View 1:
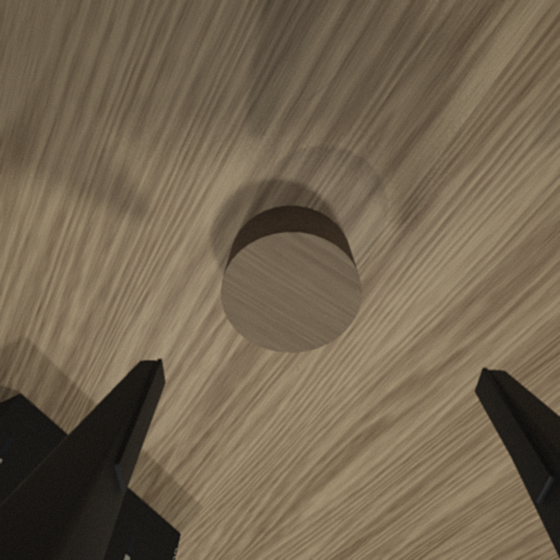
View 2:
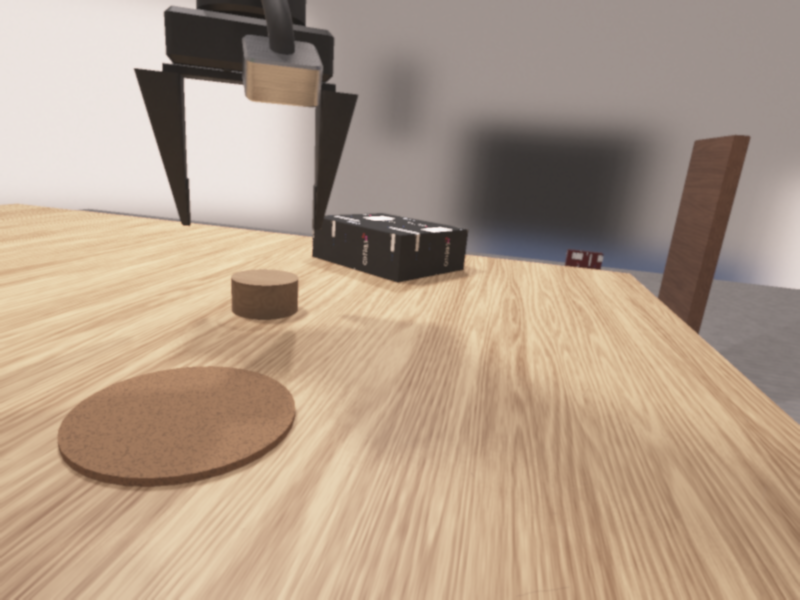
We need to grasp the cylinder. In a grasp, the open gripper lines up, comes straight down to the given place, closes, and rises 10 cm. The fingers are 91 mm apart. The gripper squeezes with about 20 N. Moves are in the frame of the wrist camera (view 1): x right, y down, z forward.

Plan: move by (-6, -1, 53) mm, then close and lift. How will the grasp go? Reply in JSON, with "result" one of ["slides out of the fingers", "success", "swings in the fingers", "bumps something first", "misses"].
{"result": "slides out of the fingers"}
